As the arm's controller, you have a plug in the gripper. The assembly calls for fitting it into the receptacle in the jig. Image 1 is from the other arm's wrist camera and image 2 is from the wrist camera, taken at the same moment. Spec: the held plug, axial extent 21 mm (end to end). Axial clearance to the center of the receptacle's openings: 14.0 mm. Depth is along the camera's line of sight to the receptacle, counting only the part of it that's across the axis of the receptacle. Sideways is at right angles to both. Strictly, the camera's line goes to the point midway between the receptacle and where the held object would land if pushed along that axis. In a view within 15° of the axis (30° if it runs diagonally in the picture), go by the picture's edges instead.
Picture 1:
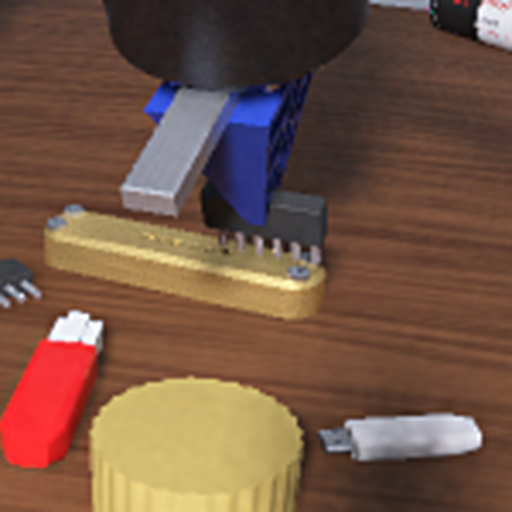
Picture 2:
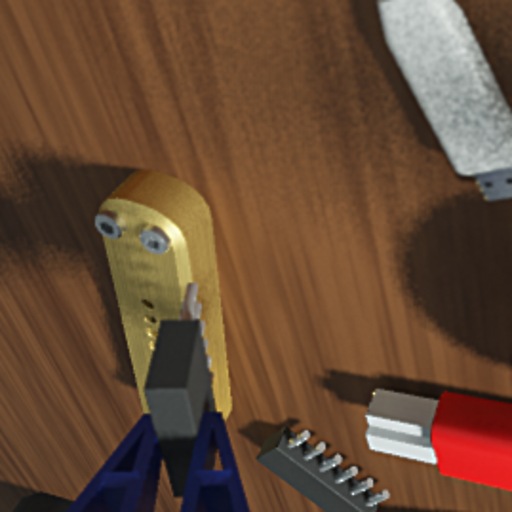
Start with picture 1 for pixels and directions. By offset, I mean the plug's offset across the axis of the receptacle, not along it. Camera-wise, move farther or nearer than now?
Farther

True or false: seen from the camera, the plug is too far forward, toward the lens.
True

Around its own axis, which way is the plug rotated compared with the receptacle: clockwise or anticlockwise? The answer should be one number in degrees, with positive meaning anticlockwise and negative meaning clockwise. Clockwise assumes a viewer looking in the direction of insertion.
2

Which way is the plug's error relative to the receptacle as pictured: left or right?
Right

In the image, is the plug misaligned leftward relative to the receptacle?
No

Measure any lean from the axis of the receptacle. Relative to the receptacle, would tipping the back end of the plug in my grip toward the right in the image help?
Yes

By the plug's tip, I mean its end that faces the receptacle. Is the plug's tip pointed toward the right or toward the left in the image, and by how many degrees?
Toward the right, 8°

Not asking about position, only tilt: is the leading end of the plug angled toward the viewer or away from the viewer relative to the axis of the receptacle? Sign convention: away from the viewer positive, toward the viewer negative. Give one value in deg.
20

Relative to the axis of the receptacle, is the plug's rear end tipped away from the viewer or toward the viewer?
toward

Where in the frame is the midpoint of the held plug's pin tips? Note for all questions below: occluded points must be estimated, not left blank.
[268, 253]

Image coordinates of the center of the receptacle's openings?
[185, 243]

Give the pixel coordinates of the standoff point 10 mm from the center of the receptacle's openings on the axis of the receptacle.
[186, 212]

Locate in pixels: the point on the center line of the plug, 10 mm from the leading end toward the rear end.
[265, 225]

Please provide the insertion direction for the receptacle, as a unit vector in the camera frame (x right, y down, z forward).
[-0.02, 0.84, 0.54]

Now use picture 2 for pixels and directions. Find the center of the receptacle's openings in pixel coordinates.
[154, 341]

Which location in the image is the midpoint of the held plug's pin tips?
[201, 332]

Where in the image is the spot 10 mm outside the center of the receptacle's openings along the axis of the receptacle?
[127, 378]

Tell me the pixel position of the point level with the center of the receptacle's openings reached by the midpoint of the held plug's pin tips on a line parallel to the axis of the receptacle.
[239, 274]

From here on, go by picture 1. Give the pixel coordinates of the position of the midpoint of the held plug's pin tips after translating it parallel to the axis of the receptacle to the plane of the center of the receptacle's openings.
[265, 300]
